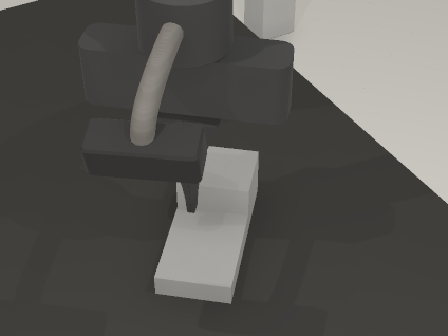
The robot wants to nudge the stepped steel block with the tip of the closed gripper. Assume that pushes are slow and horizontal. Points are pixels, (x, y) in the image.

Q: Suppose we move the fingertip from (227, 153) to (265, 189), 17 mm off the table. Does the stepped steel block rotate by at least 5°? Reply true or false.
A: true
